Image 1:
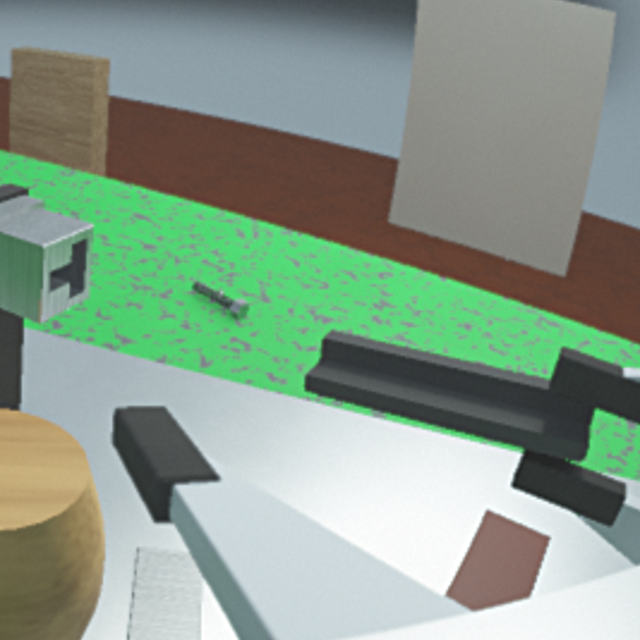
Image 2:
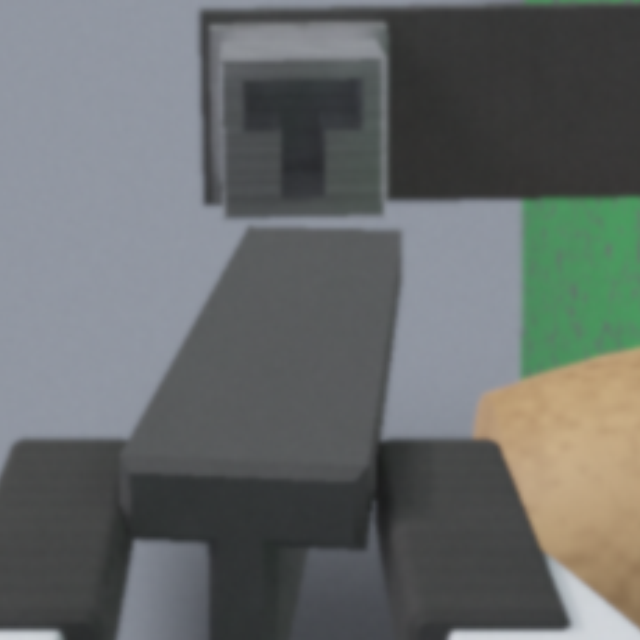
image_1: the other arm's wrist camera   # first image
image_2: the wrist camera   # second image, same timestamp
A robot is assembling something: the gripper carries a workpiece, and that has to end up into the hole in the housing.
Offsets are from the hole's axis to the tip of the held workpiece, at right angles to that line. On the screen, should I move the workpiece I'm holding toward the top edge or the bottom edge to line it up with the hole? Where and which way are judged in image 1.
top

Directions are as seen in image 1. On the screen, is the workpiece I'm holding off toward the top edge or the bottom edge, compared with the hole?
bottom

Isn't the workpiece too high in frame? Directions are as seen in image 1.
No

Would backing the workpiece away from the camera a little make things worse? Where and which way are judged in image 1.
No

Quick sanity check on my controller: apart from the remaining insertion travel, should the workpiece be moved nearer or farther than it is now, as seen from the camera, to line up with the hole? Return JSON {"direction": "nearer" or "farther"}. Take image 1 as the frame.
{"direction": "farther"}

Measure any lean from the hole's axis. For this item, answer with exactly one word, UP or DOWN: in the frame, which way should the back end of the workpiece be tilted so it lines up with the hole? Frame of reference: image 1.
DOWN

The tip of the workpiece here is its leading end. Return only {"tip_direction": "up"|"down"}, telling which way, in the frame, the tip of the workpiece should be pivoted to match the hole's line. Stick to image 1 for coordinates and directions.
{"tip_direction": "up"}

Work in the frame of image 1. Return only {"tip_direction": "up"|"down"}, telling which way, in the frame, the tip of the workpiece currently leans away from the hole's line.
{"tip_direction": "down"}

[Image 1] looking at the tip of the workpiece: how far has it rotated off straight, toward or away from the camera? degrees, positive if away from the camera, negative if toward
+3°

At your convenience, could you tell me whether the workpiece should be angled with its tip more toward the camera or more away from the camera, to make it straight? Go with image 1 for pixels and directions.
Toward

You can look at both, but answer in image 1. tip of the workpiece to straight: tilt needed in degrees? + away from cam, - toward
-3°
